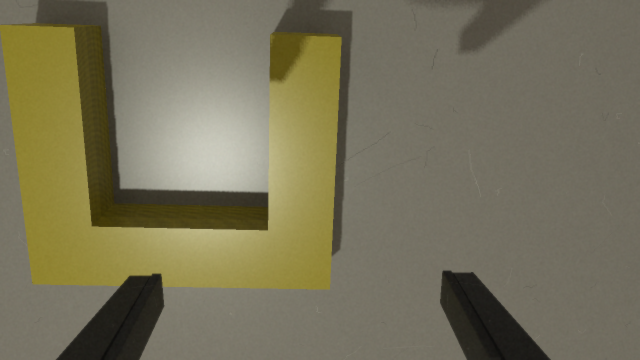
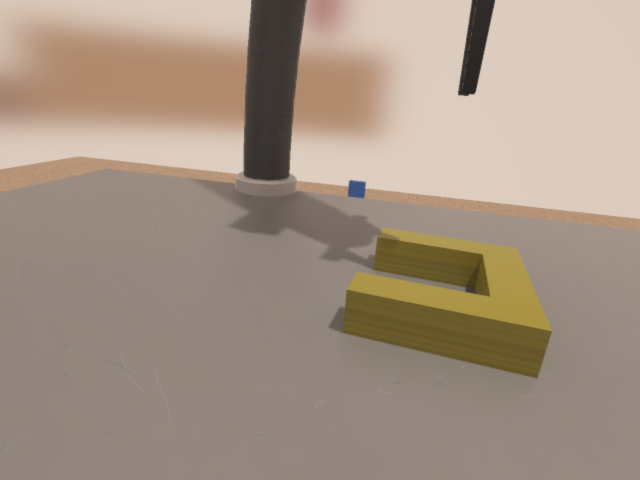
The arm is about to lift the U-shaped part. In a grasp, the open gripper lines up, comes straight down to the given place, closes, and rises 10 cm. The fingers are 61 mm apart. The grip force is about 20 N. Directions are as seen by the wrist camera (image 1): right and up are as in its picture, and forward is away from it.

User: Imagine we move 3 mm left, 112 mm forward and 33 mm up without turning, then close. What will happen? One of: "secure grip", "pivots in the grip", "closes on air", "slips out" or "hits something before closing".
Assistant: secure grip
